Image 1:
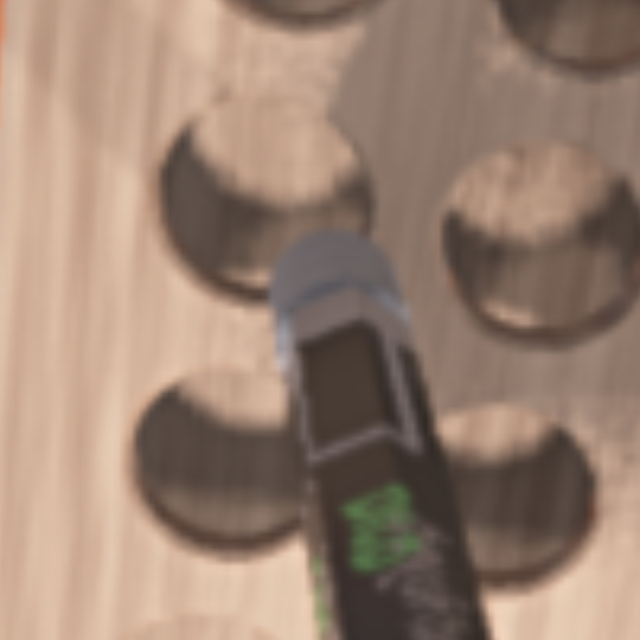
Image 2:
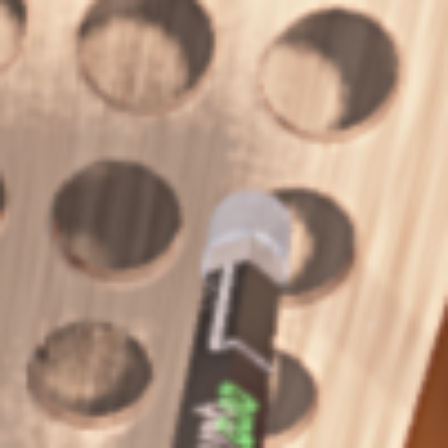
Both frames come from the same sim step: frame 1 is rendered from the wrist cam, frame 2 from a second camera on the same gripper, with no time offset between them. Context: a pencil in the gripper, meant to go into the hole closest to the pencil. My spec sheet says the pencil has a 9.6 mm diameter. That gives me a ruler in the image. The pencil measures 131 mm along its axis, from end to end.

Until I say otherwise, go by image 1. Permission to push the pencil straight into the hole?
No. Tilt the pencil's back end 6 degrees left, pivoting on its leading end. Move the pencil 6.1 mm left and 4.1 mm toward the camera. Then guide it straight in.
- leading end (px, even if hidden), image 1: (333, 286)
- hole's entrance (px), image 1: (262, 203)
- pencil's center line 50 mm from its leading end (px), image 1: (392, 584)
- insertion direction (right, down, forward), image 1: [-0.06, -0.45, 0.89]
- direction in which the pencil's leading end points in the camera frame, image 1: [-0.16, -0.46, 0.87]
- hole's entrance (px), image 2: (292, 252)
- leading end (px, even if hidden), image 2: (251, 226)
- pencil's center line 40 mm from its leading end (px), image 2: (225, 391)
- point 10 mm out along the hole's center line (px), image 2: (297, 290)
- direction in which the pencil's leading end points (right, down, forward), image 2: [0.13, -0.59, 0.80]
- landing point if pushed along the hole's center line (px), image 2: (250, 212)
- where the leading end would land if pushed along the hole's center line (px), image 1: (335, 269)
